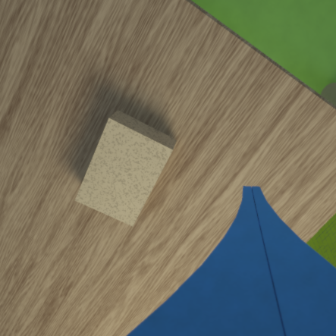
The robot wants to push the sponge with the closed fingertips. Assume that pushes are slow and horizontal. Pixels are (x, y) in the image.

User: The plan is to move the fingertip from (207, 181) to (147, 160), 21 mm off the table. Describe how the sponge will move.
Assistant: It slides, and turns counterclockwise by about 15° (seen from above).

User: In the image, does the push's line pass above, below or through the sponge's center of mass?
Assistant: Above it
